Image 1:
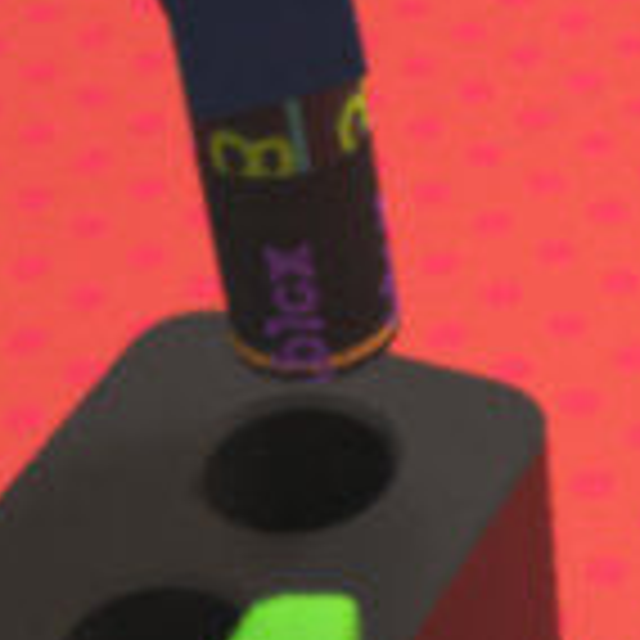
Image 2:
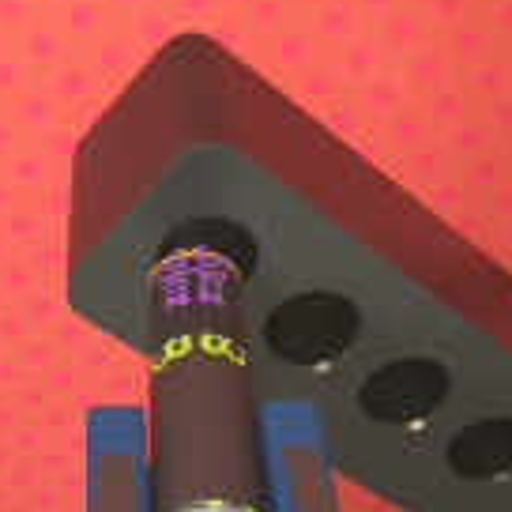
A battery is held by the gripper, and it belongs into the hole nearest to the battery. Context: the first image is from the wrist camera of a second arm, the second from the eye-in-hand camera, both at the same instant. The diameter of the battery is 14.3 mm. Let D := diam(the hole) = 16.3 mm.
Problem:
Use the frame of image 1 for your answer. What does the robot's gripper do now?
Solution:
Tilt the battery's tail end 2° right, pivoting on its tip. Shift the battery 3.2 mm left and 3.6 mm towards the camera. Then slide it straight in.
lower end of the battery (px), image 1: (317, 332)
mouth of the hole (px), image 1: (296, 461)
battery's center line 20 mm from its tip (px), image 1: (281, 133)
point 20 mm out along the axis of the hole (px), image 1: (269, 275)
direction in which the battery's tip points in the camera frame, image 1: [0.09, 0.76, 0.65]
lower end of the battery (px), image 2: (194, 282)
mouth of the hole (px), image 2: (208, 262)
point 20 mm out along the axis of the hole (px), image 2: (220, 338)
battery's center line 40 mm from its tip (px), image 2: (206, 479)
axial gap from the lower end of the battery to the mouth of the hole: 10.7 mm
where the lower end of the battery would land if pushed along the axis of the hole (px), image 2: (189, 244)
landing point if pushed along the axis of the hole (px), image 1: (330, 429)
